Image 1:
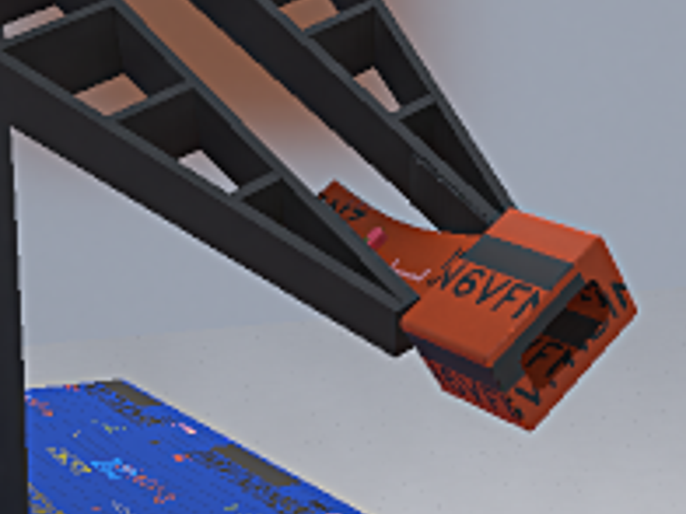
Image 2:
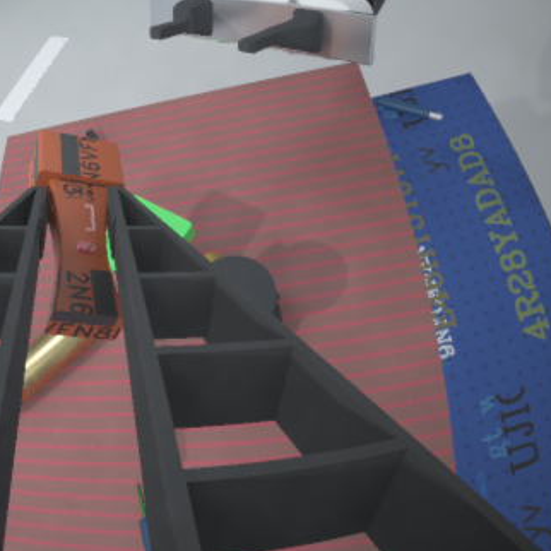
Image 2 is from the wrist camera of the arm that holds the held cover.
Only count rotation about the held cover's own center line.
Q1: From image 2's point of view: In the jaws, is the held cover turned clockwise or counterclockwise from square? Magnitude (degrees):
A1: 15° clockwise
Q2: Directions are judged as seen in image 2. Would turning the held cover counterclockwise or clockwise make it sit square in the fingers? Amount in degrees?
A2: 15° counterclockwise
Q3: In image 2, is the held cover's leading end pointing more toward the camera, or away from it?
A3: away
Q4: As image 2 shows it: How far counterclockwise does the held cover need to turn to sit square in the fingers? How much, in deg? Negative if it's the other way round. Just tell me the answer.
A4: 15
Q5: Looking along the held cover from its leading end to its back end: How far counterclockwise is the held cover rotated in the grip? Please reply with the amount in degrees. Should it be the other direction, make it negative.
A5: 15
